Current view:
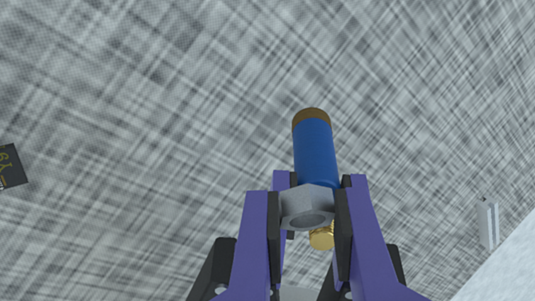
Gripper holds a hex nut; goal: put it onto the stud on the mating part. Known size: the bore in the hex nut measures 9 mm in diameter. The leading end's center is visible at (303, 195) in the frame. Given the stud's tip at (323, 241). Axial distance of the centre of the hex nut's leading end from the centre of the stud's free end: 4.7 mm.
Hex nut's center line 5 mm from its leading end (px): (306, 214)
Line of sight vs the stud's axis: 47°
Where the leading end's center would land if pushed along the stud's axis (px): (302, 183)
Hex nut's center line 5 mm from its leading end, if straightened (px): (304, 209)
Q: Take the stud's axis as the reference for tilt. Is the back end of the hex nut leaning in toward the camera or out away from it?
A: away
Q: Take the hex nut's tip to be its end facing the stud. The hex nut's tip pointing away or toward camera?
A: toward
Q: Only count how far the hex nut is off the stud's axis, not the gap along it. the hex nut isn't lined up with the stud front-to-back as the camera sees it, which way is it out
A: forward, toward the camera
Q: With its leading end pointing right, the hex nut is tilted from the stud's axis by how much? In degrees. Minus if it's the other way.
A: -4
